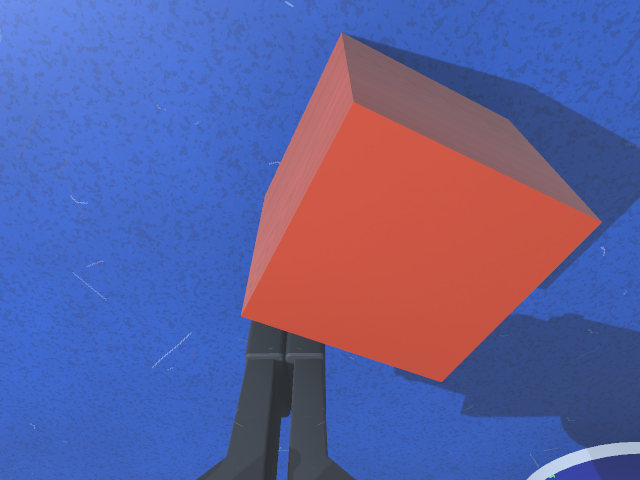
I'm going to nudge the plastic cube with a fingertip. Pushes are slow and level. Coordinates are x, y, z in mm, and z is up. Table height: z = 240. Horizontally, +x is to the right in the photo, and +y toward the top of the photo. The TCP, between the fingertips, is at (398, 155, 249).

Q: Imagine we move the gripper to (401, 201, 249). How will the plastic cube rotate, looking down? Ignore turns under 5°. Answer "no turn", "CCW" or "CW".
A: CW

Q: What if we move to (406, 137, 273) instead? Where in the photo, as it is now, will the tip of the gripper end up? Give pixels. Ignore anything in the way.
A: (318, 428)

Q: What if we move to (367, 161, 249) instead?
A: (182, 303)

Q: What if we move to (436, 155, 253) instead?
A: (424, 331)

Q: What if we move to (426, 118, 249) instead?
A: (378, 395)
